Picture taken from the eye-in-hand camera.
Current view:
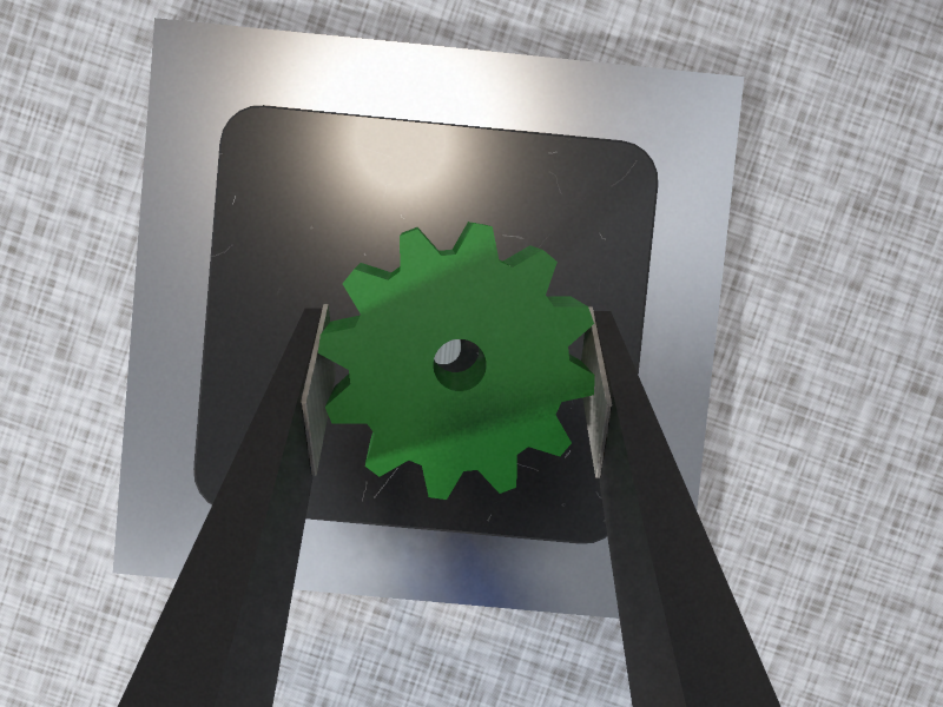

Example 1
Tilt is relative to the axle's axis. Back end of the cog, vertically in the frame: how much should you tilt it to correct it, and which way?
7°, up

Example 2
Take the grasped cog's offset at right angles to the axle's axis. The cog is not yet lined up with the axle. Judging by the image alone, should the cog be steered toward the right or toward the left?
Toward the left

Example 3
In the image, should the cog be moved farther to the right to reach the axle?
No

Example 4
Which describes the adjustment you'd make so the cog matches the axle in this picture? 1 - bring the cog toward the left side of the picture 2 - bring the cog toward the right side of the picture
1

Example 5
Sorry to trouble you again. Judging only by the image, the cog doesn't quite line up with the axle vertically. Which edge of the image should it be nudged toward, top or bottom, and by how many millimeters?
Bottom, 1.0 mm

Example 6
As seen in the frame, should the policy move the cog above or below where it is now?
Below

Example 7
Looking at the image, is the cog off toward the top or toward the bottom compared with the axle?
It's off toward the top of the image.

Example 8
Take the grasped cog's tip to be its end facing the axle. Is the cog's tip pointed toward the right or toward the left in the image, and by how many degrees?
Toward the left, 3°

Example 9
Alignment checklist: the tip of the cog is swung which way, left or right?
left
